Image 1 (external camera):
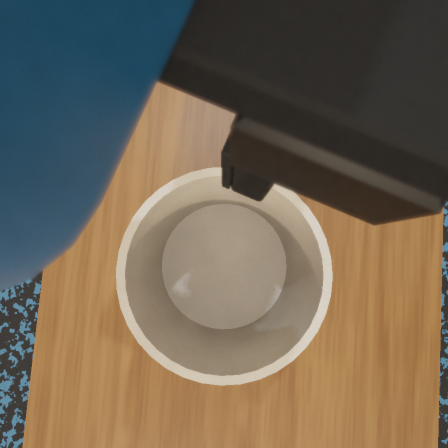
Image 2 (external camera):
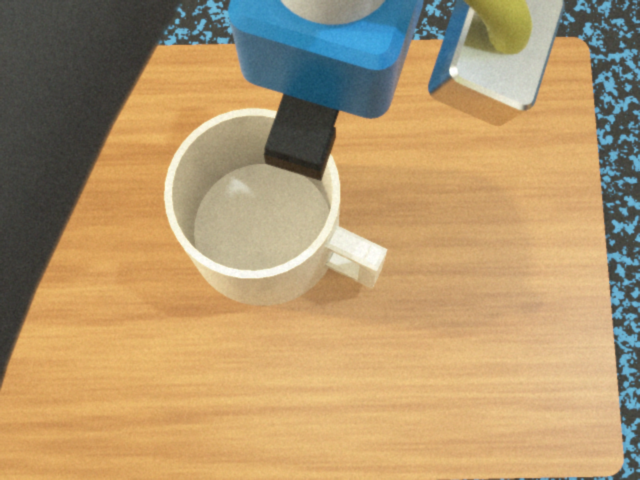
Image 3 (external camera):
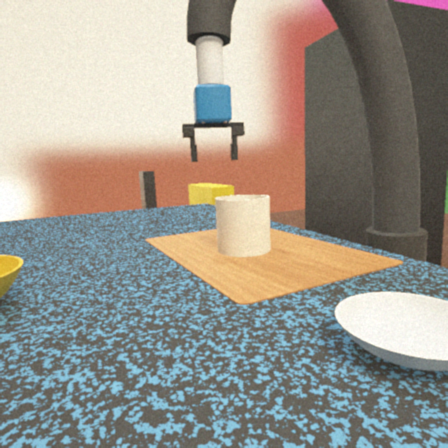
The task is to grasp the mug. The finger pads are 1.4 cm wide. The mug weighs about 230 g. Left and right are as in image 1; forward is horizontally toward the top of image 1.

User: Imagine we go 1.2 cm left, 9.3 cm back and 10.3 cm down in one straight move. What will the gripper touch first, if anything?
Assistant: The mug
